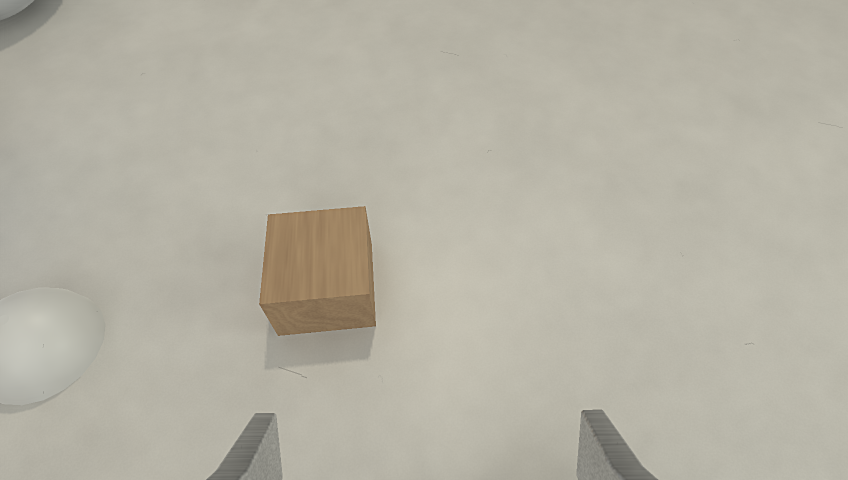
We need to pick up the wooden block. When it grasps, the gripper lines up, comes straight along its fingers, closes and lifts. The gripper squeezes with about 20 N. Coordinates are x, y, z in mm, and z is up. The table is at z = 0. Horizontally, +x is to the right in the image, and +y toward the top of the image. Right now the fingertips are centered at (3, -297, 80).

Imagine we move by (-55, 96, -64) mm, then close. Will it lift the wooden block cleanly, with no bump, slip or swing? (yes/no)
yes

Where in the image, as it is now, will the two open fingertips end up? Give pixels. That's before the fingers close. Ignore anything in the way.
(234, 280) and (409, 279)

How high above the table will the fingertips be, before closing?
16 mm

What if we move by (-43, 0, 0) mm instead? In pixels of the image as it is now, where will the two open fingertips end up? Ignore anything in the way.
(140, 447) and (438, 444)

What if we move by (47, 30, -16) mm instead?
(433, 370) and (684, 368)

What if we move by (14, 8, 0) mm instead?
(328, 420) and (618, 417)

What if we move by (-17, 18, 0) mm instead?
(236, 388) and (515, 385)
